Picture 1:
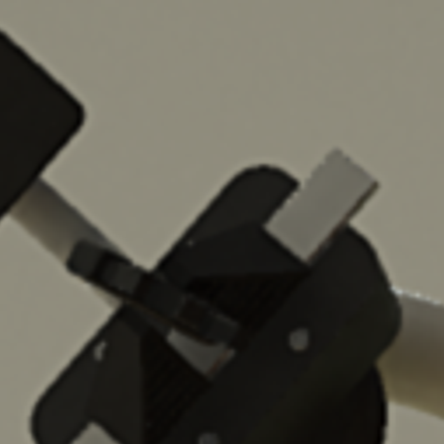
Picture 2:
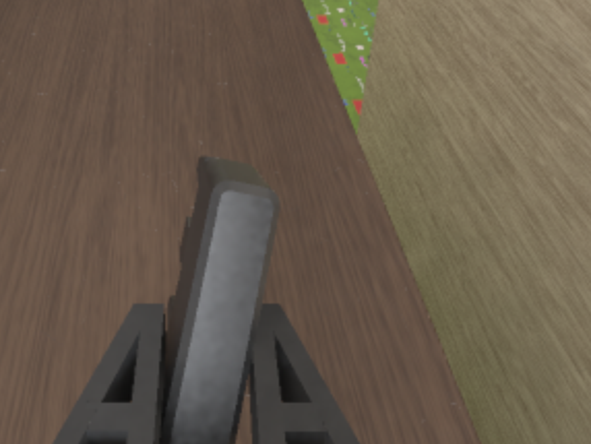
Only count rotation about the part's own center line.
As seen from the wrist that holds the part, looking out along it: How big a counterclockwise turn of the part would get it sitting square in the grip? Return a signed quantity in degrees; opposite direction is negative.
12.3
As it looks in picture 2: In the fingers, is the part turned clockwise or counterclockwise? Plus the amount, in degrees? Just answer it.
Clockwise, 12.3 degrees
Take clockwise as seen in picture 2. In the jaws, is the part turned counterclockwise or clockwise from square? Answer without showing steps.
Clockwise
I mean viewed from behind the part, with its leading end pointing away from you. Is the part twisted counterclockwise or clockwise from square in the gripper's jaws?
Clockwise
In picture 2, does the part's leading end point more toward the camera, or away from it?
Away
